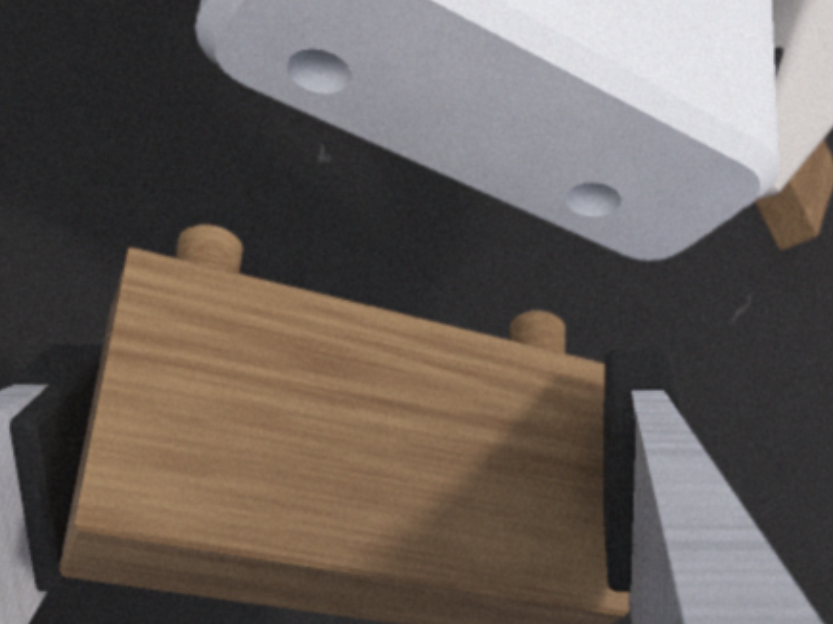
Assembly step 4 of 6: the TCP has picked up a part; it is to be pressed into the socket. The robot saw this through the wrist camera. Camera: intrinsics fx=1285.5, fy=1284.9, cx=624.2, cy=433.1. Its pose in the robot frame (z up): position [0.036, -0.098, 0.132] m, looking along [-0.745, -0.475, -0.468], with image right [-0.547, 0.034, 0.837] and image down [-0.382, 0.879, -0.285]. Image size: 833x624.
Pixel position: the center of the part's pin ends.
(383, 283)
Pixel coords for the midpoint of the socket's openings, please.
(465, 140)
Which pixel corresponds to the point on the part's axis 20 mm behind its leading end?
(369, 447)
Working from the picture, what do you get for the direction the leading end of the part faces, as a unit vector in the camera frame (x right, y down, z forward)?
[-0.01, -0.89, 0.46]
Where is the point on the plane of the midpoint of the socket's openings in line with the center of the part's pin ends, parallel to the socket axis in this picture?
(400, 138)
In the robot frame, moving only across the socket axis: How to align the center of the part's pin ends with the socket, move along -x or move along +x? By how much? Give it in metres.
0.0042 m -x
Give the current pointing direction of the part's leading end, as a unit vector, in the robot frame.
[0.01, -1.00, 0.03]
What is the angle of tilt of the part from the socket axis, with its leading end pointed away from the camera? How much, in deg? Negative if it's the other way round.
1
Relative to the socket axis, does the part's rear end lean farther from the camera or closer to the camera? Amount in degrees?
1 deg closer
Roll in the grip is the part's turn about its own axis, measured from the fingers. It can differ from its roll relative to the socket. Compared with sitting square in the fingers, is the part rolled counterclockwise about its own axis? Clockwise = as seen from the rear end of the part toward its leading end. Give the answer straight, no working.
no
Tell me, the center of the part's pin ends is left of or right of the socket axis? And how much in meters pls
0.0074 m left
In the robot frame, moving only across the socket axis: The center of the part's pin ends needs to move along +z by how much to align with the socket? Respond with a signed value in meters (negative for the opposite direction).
0.0062
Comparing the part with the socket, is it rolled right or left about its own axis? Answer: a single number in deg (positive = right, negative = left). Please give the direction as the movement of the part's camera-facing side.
-10
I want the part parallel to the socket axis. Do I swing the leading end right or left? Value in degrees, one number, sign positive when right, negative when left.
2
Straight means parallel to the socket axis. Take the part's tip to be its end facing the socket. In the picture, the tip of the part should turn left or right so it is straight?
right
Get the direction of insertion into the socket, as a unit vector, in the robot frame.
[0.00, -1.00, 0.06]
